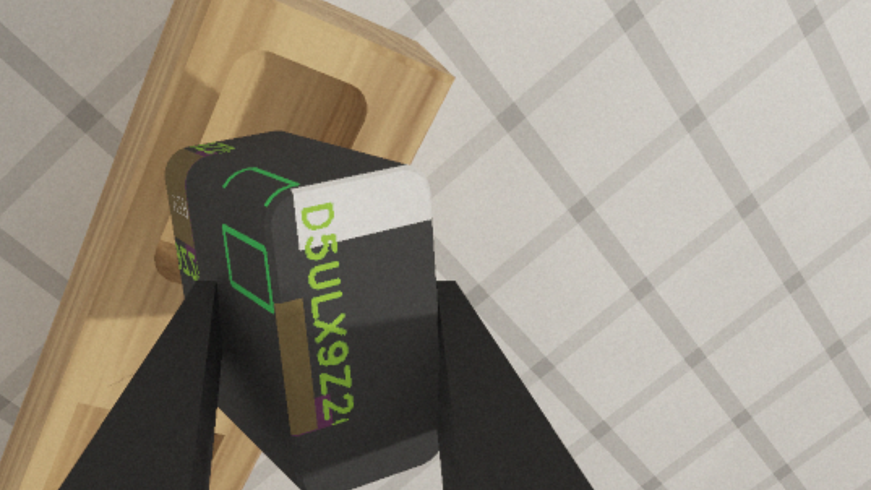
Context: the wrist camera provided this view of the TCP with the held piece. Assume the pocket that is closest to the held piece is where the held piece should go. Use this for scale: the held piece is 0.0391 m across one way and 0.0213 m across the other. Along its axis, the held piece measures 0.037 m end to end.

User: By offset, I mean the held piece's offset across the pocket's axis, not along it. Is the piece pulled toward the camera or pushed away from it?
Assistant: pushed
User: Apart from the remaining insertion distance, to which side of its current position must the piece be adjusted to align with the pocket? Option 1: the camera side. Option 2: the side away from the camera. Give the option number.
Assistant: 1
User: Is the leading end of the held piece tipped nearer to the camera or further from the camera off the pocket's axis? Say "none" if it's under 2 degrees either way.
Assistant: further
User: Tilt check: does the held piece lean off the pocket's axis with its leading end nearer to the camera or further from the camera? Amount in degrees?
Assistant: 9 degrees further
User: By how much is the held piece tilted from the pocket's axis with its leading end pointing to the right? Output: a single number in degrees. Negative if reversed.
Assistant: -17
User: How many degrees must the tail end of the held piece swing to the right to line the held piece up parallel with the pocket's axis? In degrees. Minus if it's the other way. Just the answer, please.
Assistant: -17
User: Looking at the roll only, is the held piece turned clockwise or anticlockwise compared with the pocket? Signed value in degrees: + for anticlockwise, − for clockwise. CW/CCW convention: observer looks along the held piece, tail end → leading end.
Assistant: 27
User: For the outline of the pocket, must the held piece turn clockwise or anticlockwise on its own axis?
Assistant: clockwise
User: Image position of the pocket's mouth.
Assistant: (258, 186)
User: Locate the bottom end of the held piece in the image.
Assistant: (247, 267)
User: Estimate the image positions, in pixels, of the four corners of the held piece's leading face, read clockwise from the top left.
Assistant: (163, 154), (293, 130), (319, 364), (203, 398)
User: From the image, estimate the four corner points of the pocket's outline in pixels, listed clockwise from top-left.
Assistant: (242, 40), (377, 94), (272, 310), (145, 274)
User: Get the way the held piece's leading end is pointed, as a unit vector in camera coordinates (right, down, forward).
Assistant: [-0.44, -0.27, 0.85]
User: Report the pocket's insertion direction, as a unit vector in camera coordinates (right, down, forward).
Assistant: [-0.23, -0.52, 0.82]
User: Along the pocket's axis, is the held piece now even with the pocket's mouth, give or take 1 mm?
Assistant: no
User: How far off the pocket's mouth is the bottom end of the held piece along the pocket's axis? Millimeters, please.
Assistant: 11.8 mm
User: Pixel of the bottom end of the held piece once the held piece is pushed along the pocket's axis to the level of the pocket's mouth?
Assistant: (235, 232)
